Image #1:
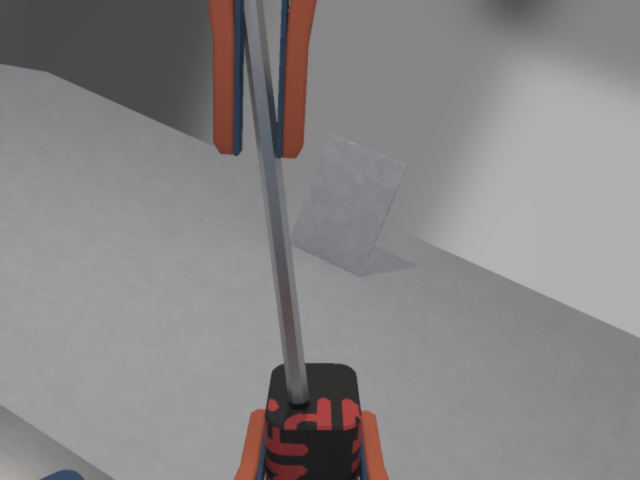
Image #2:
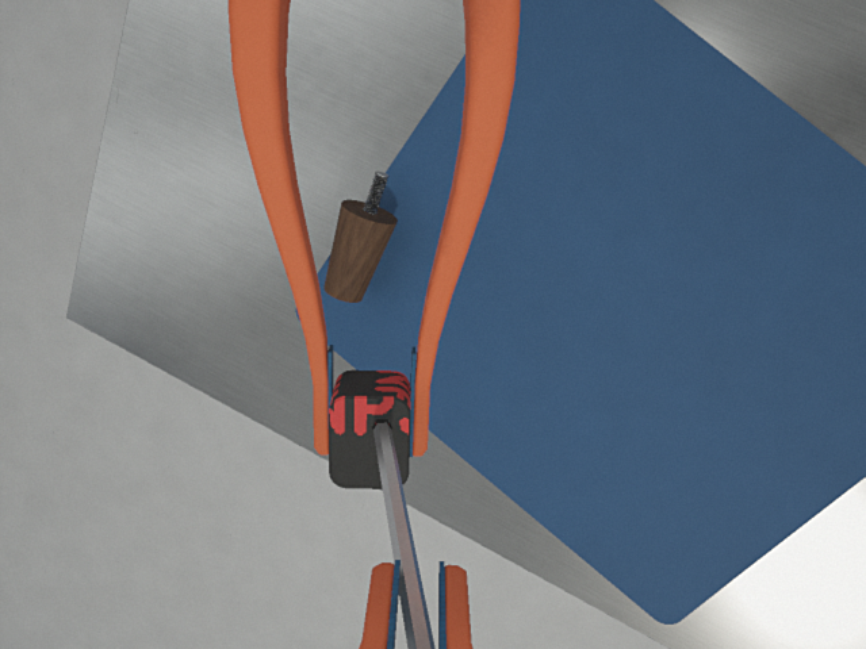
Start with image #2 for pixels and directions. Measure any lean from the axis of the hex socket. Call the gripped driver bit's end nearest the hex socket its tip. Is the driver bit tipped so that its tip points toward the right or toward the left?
Its tip points toward the left.

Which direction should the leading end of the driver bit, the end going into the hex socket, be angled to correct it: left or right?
right

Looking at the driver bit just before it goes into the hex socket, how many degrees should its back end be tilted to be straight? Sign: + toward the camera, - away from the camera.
+4°

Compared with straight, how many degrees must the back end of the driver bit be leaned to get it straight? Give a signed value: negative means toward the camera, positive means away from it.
-4°
